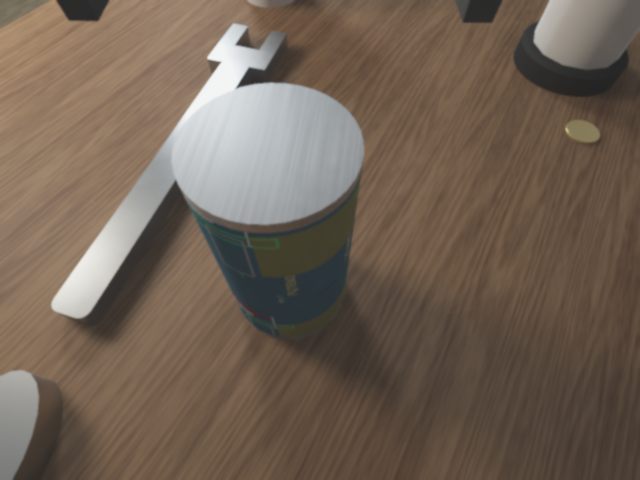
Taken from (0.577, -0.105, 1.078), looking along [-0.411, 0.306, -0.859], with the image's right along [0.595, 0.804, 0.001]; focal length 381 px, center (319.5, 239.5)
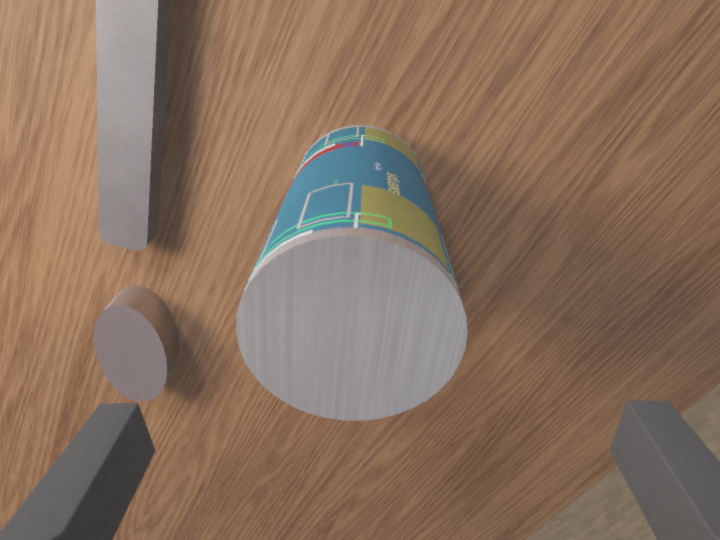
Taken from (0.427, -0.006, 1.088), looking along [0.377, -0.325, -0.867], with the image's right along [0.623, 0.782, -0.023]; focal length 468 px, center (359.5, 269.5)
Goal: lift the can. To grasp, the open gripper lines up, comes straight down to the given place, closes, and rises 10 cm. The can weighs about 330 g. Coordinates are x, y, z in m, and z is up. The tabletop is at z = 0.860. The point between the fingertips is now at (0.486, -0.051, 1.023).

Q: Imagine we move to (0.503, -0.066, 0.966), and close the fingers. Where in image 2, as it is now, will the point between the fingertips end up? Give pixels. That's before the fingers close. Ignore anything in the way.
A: (371, 338)

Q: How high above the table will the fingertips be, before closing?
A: 0.106 m

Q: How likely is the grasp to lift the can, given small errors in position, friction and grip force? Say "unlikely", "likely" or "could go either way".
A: could go either way
